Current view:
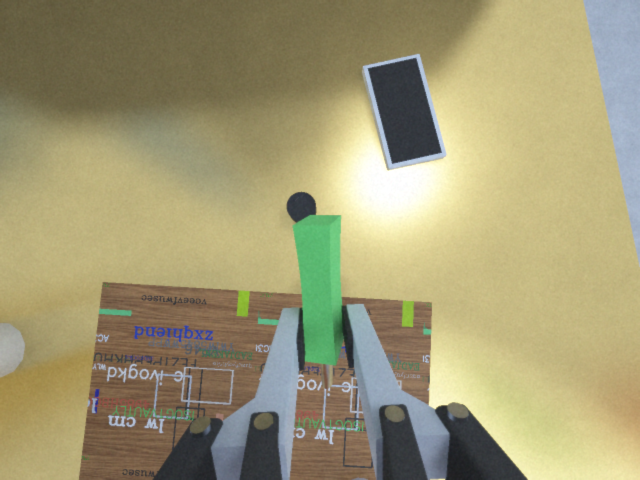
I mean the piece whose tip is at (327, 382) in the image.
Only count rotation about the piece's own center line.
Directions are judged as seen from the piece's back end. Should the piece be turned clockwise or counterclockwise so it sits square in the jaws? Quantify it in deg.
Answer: counterclockwise, 16 degrees
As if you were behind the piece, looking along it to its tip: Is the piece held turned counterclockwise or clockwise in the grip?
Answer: clockwise
